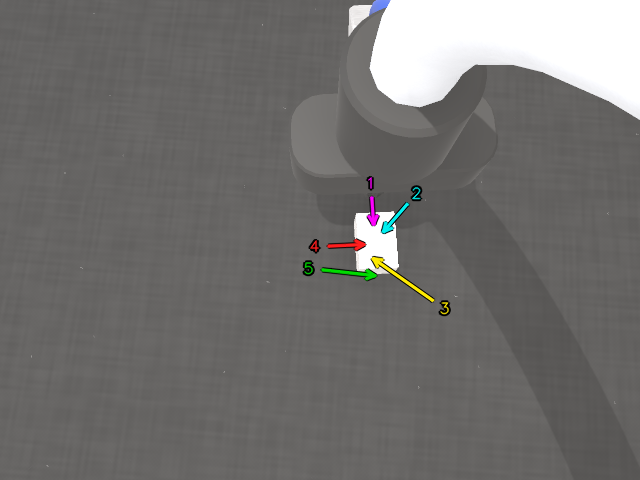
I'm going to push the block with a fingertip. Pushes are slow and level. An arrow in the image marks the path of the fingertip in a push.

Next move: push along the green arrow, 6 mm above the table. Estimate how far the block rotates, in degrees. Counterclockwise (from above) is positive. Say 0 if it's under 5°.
38
